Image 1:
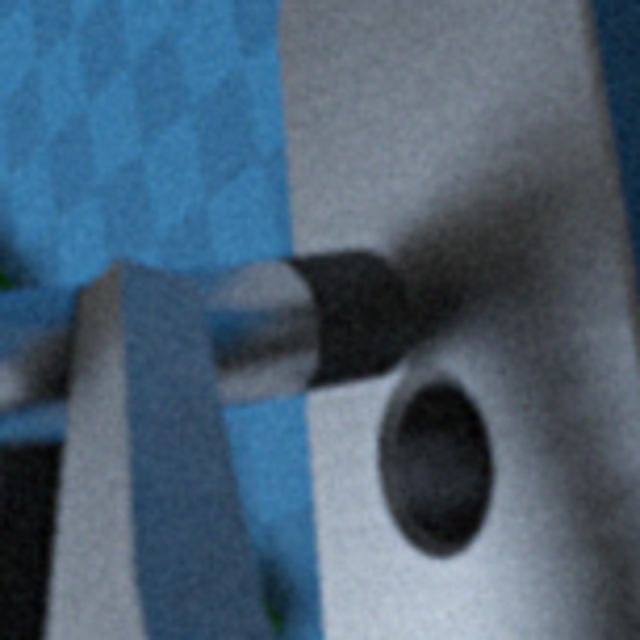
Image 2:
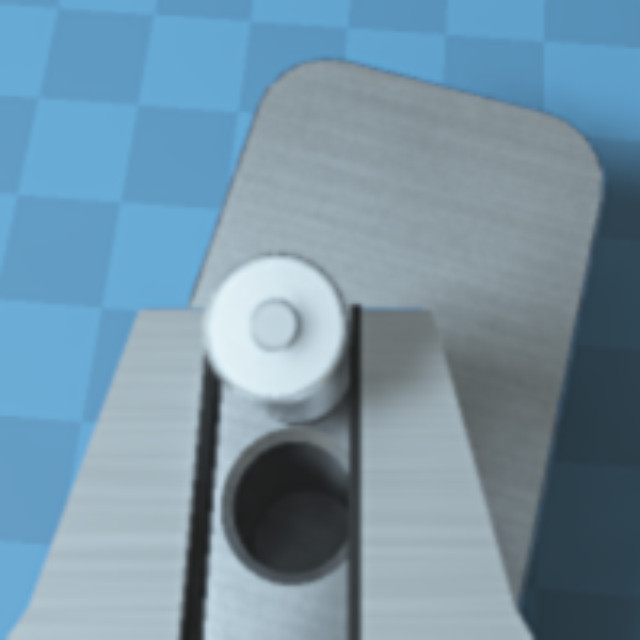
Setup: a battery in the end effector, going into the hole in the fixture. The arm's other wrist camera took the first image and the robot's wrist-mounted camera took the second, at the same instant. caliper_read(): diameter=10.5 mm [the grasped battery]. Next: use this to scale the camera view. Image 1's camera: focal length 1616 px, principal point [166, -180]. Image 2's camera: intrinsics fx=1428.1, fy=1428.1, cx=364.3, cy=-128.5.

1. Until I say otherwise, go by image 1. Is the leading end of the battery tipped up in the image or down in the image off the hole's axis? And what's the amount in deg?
up, 8°
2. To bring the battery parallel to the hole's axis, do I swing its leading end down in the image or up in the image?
down
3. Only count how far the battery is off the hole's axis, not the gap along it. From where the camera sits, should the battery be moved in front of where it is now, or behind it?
in front
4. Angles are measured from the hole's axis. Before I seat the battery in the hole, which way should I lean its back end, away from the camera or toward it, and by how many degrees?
Away from the camera, by 4 degrees.
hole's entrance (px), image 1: [433, 461]
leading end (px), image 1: [369, 312]
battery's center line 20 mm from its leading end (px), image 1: [176, 343]
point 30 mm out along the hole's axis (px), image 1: [103, 465]
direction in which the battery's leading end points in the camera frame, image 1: [0.80, 0.06, 0.59]
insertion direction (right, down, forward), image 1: [0.85, 0.18, 0.49]
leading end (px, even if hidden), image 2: [300, 370]
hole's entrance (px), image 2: [293, 504]
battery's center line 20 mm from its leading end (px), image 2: [291, 353]
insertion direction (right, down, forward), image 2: [0.01, 0.54, 0.84]
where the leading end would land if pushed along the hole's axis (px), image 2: [301, 376]
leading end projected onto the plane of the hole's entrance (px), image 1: [394, 313]
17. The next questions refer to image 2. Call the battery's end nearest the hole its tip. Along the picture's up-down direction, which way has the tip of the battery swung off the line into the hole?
Upward
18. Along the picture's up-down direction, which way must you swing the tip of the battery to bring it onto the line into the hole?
Downward
